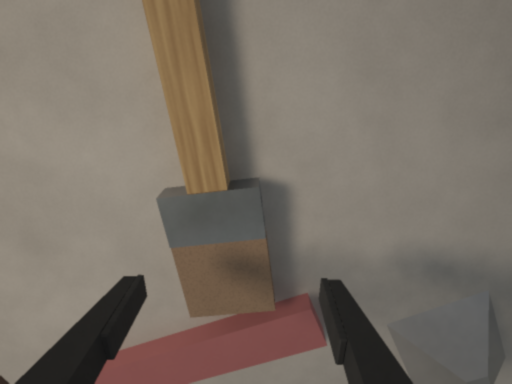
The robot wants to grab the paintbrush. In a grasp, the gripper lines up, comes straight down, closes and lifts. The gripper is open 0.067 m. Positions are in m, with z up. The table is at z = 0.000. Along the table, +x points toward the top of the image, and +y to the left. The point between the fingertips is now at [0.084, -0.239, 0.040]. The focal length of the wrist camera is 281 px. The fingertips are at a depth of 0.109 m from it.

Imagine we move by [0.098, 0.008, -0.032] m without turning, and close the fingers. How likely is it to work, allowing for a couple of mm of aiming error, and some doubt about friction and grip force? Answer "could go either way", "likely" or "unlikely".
likely

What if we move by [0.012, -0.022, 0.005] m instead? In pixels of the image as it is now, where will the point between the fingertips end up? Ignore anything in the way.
[293, 271]

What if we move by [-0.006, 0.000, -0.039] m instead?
[239, 244]
